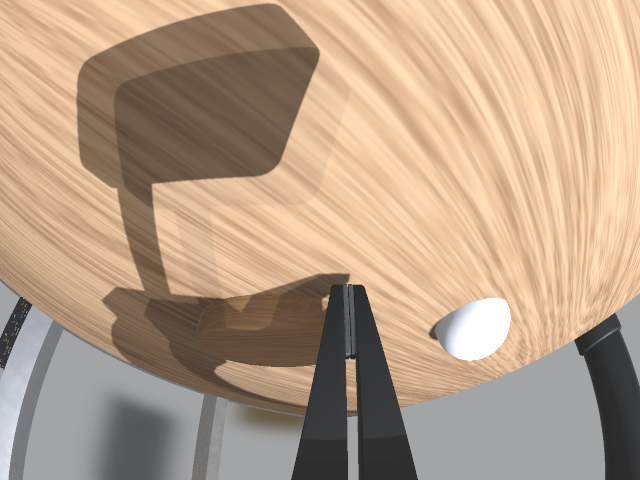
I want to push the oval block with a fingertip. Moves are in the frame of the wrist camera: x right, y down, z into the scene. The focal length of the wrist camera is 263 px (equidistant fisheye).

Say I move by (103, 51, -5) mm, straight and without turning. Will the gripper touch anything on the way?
No.

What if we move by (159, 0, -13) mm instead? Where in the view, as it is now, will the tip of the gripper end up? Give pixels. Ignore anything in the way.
(600, 272)

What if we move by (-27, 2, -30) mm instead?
(268, 311)

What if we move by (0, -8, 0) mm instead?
(347, 268)
